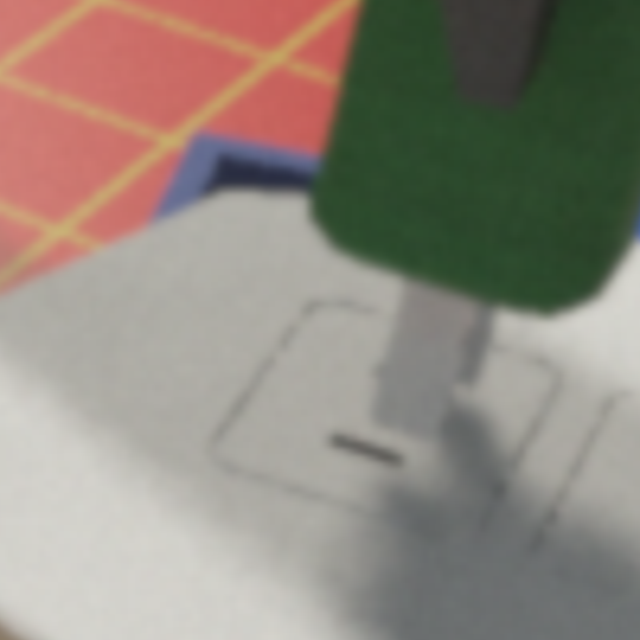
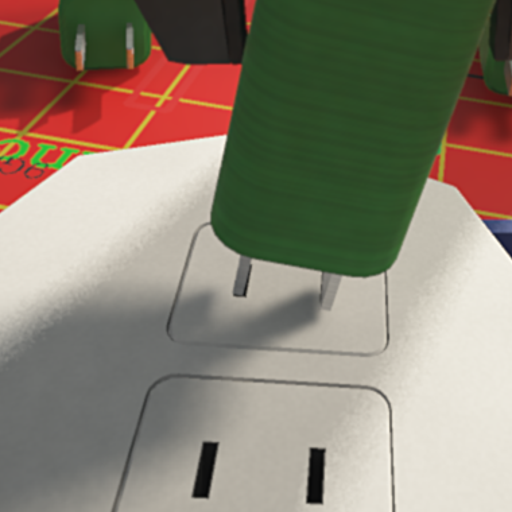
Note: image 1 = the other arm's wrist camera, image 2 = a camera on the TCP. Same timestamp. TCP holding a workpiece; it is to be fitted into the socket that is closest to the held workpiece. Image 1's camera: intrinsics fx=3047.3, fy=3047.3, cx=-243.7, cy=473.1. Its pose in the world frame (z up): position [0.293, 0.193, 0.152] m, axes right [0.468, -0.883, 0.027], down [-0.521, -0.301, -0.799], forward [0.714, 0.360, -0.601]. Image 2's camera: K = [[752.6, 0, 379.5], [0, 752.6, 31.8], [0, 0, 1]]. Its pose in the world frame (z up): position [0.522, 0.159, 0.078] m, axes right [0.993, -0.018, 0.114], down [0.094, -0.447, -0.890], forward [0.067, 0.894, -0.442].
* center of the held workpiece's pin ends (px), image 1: (423, 404)
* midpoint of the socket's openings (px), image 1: (388, 413)
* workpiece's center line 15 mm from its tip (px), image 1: (464, 255)
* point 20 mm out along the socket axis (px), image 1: (424, 225)
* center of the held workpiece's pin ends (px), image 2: (283, 287)
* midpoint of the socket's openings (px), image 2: (285, 282)
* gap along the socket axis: 2.1 mm
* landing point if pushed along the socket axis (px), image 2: (282, 297)
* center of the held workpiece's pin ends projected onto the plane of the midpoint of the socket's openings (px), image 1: (419, 423)
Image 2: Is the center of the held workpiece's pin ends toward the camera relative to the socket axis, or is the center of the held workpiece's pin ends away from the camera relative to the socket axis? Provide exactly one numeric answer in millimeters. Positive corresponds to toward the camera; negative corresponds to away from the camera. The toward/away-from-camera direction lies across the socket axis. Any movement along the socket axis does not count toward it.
2.9
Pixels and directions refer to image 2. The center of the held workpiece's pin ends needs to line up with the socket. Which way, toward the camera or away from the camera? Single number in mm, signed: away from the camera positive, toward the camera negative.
2.9
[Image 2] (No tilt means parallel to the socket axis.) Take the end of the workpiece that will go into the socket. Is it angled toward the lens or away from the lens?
Away from the lens
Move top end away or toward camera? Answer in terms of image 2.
away
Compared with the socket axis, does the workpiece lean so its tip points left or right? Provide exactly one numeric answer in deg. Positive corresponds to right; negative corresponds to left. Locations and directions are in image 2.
-8
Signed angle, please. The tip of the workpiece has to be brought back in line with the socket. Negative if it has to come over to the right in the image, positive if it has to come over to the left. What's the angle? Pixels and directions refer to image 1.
-4°
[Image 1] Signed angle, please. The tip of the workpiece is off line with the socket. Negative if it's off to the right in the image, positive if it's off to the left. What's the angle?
4°
